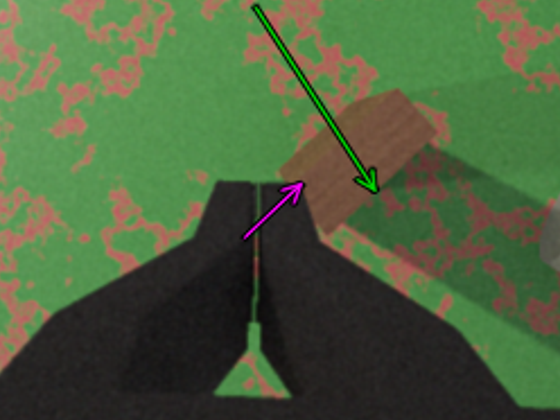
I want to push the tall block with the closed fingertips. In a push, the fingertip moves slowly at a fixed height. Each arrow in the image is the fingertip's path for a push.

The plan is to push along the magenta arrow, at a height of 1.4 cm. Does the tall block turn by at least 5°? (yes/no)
no
